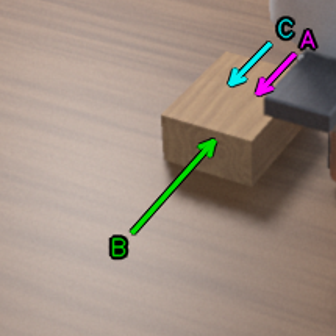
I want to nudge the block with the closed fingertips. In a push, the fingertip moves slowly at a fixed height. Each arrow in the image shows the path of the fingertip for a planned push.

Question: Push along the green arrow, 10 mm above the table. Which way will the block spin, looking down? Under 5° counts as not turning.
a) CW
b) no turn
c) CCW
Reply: b
